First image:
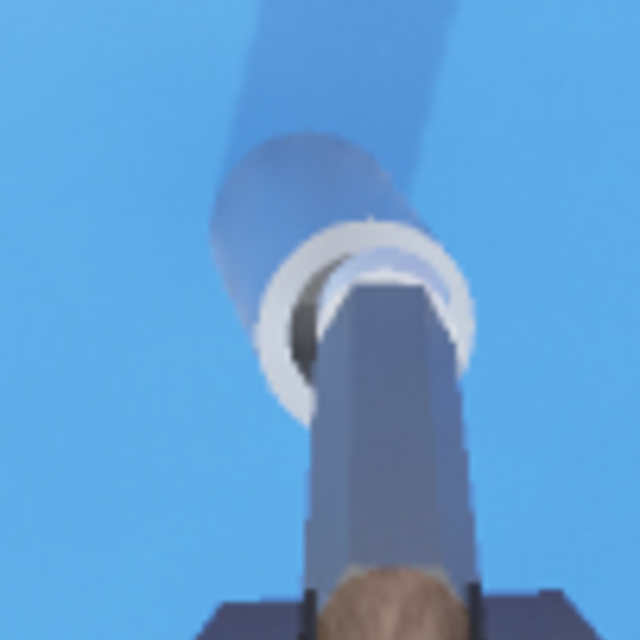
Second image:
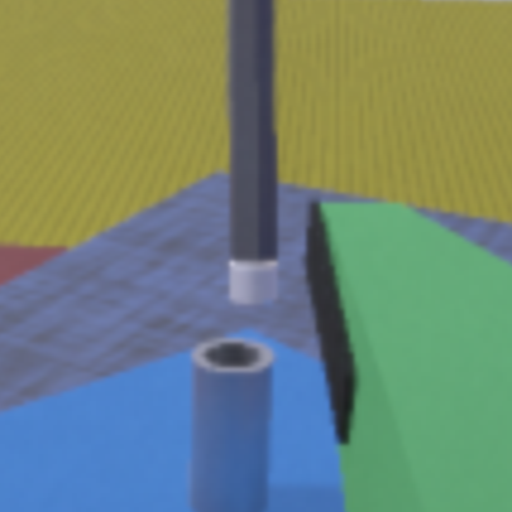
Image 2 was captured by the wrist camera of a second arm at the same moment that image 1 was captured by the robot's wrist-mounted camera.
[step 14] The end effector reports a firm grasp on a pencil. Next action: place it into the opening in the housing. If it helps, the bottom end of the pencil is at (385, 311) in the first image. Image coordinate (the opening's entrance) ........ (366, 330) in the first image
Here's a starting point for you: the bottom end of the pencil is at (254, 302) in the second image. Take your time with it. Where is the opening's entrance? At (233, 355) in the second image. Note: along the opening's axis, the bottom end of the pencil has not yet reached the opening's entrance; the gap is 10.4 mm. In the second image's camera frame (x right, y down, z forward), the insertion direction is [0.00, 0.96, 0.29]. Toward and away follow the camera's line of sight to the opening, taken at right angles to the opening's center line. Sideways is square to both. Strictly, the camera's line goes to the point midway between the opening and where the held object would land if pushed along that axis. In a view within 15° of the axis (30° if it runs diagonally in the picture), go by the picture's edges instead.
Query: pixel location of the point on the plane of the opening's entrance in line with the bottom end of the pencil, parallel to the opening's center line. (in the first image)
(362, 275)
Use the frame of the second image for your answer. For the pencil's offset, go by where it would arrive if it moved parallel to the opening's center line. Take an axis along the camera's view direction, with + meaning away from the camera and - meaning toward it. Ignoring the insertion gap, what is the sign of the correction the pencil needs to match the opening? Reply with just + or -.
-
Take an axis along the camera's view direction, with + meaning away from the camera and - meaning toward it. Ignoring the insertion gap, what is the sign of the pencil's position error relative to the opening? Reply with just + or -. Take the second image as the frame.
+
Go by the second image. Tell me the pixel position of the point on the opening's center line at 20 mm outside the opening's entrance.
(235, 256)
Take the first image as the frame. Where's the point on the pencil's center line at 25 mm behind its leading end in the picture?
(387, 414)
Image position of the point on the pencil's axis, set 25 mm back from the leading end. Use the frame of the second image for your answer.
(252, 170)
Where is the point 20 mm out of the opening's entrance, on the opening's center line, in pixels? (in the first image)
(412, 407)
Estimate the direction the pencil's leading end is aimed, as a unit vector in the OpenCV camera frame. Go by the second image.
[0.02, 0.99, 0.14]
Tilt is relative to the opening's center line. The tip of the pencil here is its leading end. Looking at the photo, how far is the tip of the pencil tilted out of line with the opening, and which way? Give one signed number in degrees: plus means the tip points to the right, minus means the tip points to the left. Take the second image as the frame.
2°
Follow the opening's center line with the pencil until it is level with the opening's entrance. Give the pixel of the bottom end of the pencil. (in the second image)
(252, 353)
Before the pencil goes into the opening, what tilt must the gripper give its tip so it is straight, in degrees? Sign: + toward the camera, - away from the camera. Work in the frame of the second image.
-9°
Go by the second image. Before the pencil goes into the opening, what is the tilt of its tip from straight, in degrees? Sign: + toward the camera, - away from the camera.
+9°
